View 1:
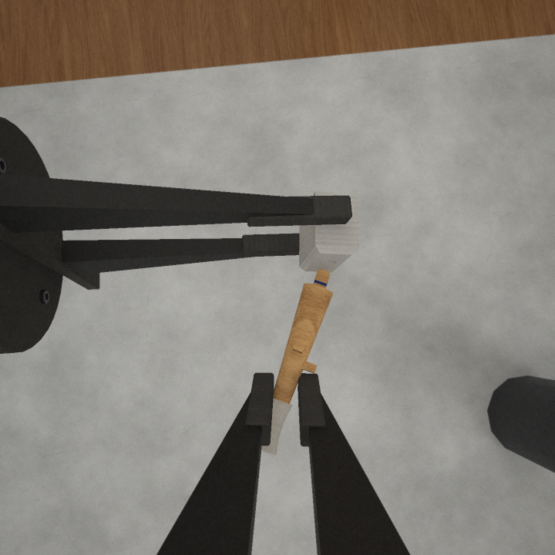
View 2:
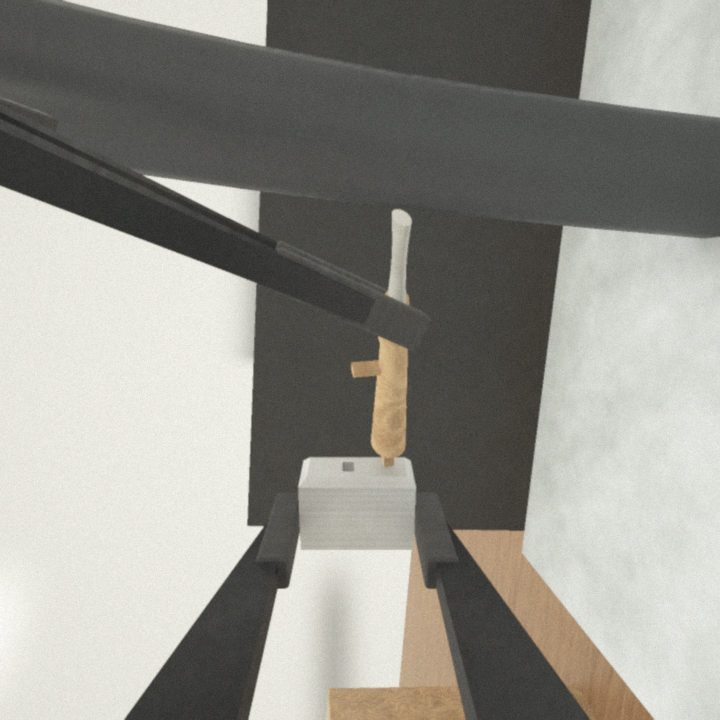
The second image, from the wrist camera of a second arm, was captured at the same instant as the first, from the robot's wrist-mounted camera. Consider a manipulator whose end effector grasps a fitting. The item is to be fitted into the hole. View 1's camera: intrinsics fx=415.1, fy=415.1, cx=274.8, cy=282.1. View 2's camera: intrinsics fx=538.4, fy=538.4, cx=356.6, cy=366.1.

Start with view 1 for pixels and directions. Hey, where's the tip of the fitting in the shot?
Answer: [324, 271]

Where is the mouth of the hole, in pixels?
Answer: [328, 262]

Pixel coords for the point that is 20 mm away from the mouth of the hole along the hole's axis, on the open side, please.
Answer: [328, 320]

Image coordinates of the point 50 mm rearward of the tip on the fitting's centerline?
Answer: [279, 405]

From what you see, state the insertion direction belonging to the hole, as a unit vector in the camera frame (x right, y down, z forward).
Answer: [0.02, -0.98, 0.20]

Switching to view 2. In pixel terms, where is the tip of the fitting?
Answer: [387, 461]

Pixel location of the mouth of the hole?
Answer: [348, 466]

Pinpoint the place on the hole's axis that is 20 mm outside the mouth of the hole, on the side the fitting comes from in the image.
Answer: [348, 393]

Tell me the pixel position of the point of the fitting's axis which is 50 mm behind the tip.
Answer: [397, 290]

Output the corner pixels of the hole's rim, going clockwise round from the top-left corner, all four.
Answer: [342, 461], [354, 461], [354, 471], [342, 471]

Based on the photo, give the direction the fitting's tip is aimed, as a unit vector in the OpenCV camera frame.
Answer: [-0.01, 0.81, 0.59]

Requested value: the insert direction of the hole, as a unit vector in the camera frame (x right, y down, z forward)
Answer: [0.00, 0.95, 0.30]

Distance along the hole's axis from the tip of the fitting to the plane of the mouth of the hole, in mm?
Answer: 0.8 mm

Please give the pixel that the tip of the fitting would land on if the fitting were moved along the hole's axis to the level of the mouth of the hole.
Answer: [386, 464]

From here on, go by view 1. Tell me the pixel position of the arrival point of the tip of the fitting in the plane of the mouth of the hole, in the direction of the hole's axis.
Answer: [324, 269]

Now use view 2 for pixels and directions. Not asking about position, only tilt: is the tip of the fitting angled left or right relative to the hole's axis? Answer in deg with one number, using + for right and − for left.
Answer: -1

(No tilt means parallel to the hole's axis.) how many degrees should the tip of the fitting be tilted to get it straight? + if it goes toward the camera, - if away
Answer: +19°

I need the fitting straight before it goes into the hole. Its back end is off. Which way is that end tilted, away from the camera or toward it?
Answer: Toward the camera.

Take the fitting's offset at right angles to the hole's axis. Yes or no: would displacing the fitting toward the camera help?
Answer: Yes

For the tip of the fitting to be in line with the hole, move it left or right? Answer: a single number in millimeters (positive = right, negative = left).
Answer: -9.9

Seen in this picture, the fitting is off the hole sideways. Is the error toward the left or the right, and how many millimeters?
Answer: Toward the right, 9.9 mm

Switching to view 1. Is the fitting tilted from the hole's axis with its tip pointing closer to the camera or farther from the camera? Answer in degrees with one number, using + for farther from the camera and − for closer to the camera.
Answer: 4

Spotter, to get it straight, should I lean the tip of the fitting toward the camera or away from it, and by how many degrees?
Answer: Toward the camera, 4°

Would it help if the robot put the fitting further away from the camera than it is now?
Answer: No

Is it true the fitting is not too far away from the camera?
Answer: No
